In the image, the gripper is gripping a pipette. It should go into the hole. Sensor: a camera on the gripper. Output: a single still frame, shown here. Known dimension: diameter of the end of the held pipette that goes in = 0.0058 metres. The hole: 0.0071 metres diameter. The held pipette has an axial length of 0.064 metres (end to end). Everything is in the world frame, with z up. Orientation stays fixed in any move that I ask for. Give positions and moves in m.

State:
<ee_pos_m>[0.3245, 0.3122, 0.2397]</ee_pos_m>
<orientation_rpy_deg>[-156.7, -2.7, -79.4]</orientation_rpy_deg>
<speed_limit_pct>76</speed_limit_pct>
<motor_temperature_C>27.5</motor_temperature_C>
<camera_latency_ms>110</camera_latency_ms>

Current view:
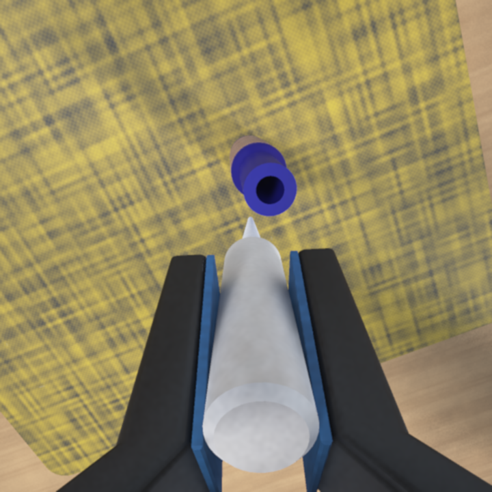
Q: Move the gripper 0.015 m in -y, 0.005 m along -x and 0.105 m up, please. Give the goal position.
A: [0.3195, 0.2972, 0.3447]
